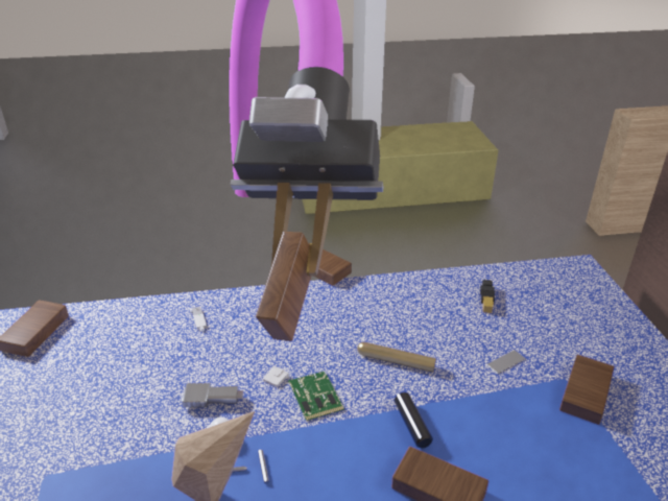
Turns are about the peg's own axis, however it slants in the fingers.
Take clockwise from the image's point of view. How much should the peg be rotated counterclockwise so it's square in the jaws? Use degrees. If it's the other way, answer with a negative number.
-8
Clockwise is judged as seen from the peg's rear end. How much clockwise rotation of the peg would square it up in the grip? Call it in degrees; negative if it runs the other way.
-8
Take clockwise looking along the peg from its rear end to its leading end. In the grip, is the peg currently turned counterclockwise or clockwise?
Clockwise
